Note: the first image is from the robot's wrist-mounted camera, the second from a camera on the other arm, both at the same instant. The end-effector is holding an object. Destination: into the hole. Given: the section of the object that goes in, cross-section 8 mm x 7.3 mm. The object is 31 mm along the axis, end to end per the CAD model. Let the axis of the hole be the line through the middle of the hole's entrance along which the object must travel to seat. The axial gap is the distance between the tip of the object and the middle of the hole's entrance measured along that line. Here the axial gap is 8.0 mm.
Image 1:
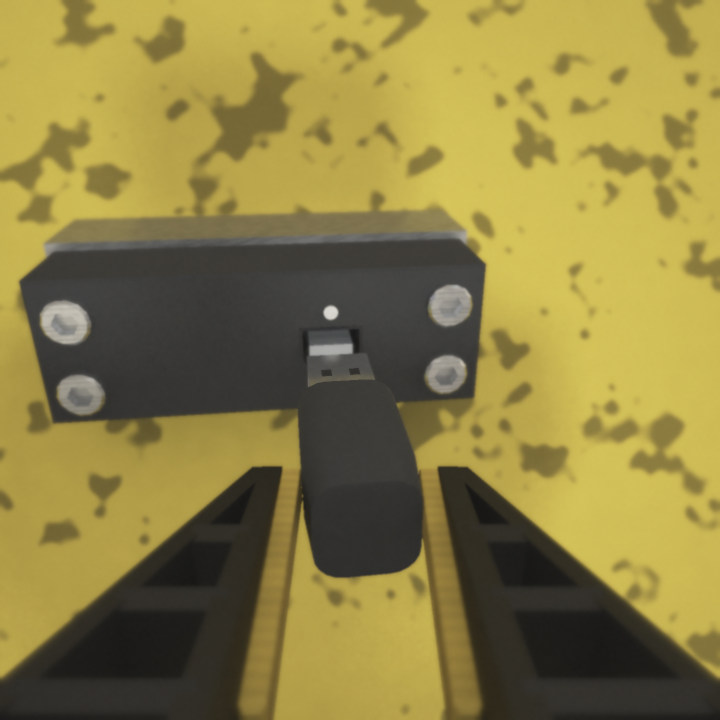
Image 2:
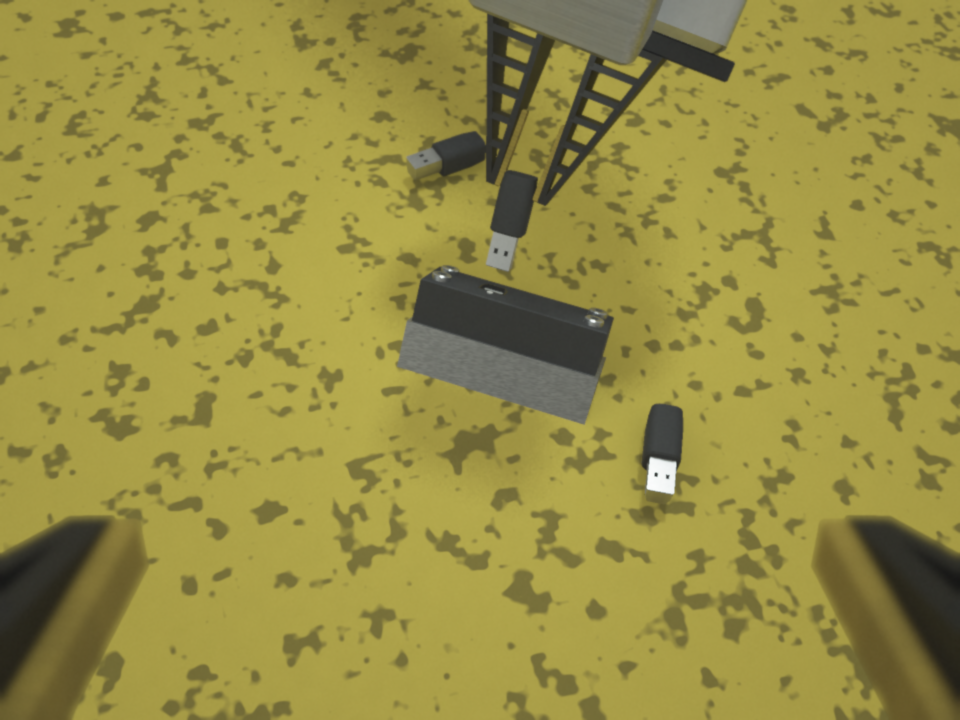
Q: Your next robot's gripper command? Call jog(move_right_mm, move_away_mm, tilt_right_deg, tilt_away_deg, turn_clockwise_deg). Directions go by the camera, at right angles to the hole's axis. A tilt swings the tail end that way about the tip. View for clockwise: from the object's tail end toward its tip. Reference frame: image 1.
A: jog(-0.1, 0.0, 0, 0, 0)
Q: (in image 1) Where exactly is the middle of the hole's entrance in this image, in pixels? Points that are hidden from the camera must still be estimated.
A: [331, 353]
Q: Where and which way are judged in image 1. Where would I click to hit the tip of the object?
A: [337, 378]
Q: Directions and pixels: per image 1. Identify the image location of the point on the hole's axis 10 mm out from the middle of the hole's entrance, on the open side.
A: [337, 384]
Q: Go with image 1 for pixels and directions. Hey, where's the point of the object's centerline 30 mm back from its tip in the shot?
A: [365, 521]
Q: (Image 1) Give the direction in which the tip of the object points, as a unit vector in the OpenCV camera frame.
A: [-0.12, -0.42, 0.90]
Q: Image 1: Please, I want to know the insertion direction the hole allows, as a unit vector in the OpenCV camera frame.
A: [-0.12, -0.42, 0.90]
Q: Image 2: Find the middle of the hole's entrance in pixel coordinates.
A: [494, 288]
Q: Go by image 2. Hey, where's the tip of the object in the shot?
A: [499, 266]
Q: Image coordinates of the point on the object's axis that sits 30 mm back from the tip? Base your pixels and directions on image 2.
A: [520, 178]
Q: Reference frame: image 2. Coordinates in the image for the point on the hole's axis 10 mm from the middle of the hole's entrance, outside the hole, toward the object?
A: [501, 260]
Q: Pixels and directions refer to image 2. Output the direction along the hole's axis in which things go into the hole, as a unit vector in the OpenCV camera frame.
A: [-0.23, 0.91, 0.33]
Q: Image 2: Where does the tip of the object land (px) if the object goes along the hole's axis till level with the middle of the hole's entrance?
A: [493, 288]
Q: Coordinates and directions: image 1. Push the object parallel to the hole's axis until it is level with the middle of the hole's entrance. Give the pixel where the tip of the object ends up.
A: [332, 353]
